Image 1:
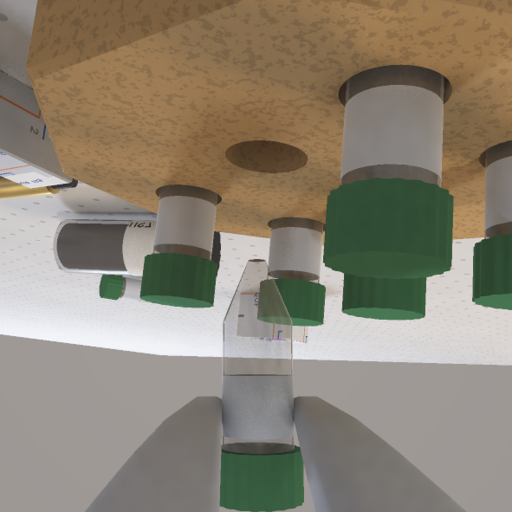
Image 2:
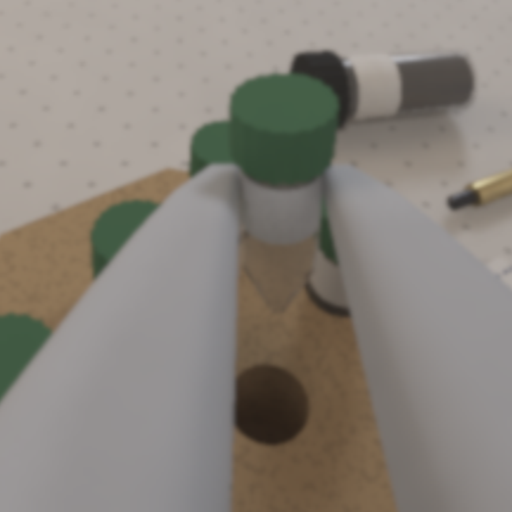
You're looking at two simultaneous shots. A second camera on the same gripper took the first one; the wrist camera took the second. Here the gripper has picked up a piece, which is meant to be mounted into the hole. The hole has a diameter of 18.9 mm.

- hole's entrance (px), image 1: x=266, y=157
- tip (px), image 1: x=256, y=260
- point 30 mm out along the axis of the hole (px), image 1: x=254, y=287
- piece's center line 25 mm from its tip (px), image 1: x=257, y=368
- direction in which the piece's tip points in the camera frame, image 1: [0.00, -0.99, 0.13]
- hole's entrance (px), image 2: x=268, y=402
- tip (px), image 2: x=277, y=306
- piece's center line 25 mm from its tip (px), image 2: x=280, y=220
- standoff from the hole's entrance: 22 mm
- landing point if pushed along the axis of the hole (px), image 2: x=266, y=367
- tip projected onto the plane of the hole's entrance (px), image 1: x=264, y=171

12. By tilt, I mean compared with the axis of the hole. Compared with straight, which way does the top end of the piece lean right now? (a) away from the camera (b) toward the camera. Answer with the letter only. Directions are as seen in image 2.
a

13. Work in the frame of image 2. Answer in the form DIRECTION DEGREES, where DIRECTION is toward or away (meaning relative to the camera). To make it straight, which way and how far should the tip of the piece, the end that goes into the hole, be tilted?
away 2

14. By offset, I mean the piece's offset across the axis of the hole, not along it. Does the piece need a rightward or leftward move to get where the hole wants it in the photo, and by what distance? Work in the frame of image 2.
Rightward, 2 mm

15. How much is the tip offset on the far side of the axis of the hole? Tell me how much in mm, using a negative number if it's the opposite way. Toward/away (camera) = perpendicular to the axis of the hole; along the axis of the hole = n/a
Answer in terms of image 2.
8

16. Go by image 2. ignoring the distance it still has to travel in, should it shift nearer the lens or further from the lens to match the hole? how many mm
nearer the lens, 8 mm

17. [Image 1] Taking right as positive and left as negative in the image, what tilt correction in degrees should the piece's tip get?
5°

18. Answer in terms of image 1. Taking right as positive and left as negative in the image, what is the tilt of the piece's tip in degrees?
-5°
